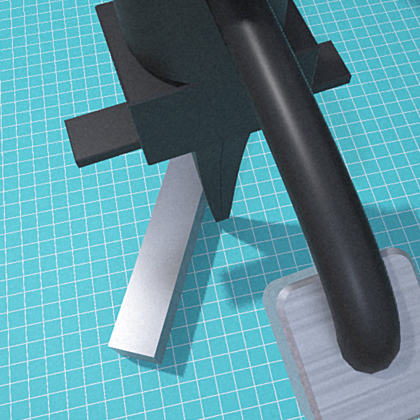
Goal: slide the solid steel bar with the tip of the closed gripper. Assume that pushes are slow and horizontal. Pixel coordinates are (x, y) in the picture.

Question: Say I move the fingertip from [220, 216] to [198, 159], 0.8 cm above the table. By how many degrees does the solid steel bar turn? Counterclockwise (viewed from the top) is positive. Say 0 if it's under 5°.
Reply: 10
